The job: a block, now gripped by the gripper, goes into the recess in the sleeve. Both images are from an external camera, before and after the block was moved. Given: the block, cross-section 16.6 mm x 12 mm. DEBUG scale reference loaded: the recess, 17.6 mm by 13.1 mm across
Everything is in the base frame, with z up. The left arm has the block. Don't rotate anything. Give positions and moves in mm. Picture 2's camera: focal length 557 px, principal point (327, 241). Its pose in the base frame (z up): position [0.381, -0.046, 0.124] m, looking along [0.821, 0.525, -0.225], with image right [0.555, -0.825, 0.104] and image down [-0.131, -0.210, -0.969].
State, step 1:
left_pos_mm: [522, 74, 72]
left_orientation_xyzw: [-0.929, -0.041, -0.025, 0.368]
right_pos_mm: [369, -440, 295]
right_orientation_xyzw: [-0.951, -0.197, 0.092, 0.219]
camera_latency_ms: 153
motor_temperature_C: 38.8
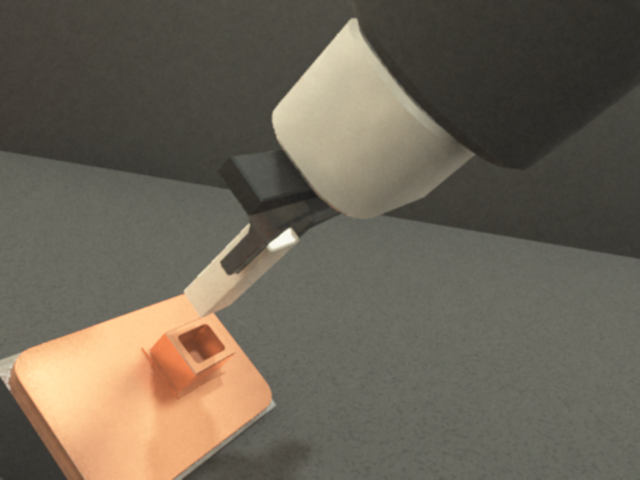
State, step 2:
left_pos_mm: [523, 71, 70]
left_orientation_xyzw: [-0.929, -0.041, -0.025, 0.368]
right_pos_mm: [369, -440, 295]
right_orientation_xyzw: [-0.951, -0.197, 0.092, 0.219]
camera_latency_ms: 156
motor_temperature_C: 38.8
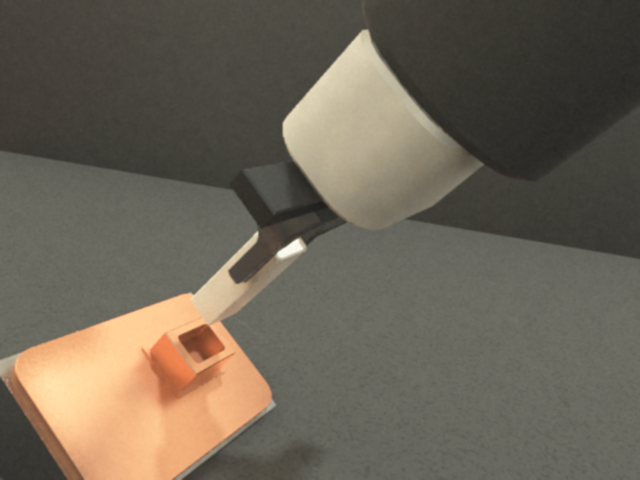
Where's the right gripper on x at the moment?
369 mm
